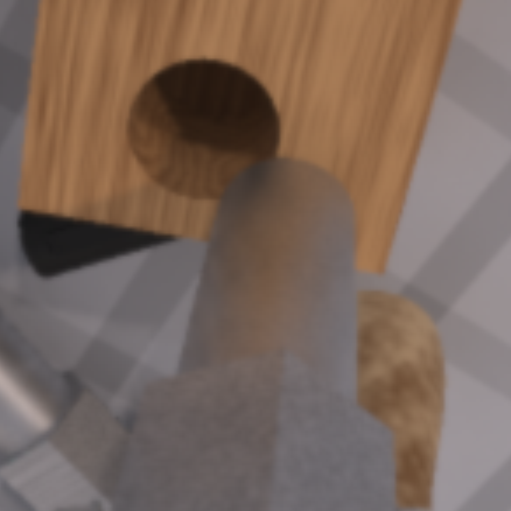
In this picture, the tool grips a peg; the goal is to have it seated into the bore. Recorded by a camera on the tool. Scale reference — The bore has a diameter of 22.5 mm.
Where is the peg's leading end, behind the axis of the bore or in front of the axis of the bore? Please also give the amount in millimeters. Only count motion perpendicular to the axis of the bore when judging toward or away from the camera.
Behind, 11.1 mm

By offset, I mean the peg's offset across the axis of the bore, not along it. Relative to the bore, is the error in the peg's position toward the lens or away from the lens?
Away from the lens

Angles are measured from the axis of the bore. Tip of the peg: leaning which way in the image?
Right

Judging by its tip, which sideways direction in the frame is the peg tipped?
Right

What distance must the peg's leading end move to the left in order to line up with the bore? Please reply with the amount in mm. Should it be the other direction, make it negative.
13.7

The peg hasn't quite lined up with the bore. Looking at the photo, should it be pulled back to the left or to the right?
It should be pulled back to the left.

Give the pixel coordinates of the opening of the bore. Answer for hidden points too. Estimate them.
[203, 131]

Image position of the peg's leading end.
[286, 216]

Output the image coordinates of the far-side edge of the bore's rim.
[196, 199]

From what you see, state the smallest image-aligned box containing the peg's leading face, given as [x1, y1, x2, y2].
[231, 165, 342, 264]

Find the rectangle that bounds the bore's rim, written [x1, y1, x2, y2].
[128, 58, 280, 199]

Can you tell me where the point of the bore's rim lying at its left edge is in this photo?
[128, 122]

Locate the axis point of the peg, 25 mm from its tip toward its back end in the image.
[276, 300]

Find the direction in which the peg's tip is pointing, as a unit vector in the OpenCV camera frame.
[0.04, -0.56, 0.83]

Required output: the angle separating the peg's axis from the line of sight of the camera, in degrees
26 deg

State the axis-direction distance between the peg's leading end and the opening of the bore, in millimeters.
2.5 mm

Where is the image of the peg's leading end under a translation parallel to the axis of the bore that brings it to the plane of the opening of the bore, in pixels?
[287, 208]

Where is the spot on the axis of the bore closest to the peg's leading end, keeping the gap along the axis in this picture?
[202, 137]

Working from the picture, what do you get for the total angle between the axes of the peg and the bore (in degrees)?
2 deg
